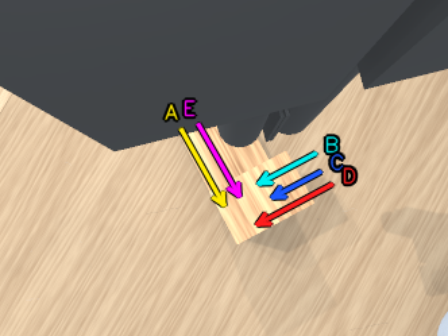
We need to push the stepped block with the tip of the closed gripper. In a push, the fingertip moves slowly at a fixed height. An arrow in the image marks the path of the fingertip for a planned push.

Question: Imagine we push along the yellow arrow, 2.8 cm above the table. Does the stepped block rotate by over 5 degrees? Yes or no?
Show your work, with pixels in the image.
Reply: The push goes from (181, 129) to (223, 204).
In the image, it goes mostly down.
The center of mass is at (248, 186).
The push's line passes left of the center of mass.
Pushing down, left of the center of mass, turns it counterclockwise.
Answer: Yes
